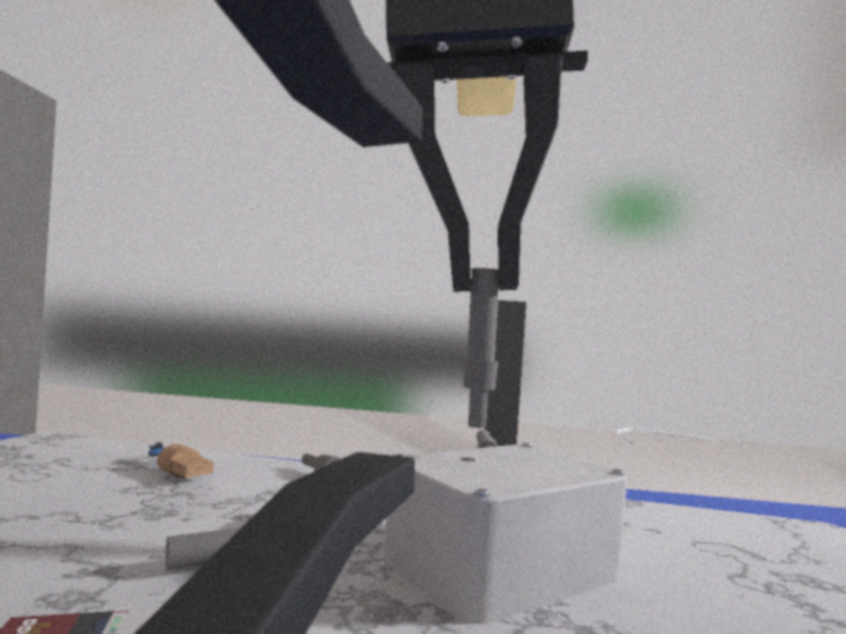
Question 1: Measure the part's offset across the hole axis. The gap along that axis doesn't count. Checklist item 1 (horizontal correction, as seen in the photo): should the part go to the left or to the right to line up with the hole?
Left

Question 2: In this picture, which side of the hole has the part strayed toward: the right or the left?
It has strayed toward the right.

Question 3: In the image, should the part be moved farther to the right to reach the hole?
No
